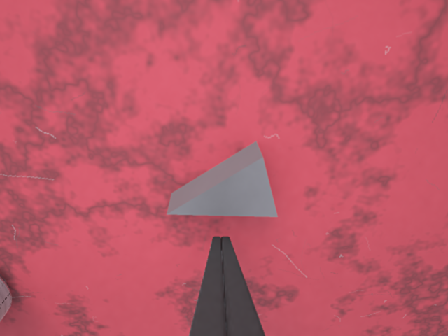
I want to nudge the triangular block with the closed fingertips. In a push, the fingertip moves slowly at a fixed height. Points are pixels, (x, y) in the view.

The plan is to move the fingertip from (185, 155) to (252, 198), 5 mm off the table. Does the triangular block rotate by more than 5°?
Yes.
